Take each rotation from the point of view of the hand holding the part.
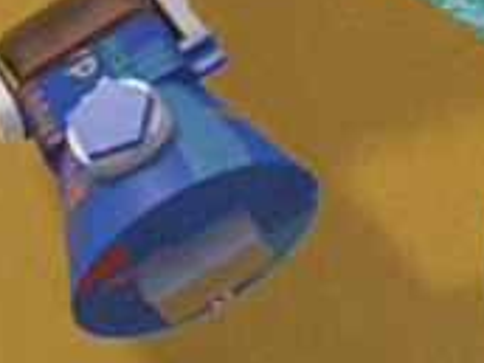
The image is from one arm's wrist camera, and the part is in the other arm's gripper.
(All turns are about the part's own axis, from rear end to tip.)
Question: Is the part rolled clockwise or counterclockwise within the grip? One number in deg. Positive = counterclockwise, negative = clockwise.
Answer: -19.1
